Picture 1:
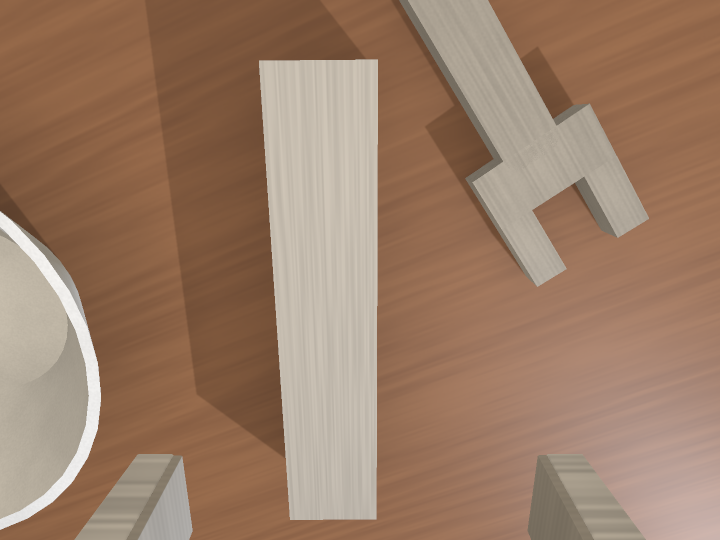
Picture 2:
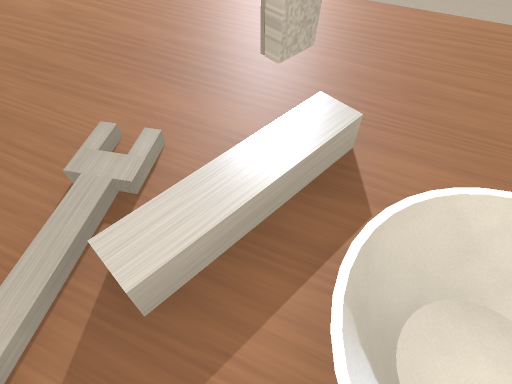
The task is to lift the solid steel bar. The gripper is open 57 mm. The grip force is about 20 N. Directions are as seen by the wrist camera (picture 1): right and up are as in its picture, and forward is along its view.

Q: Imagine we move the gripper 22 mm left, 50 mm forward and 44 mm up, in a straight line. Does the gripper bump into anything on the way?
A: No.
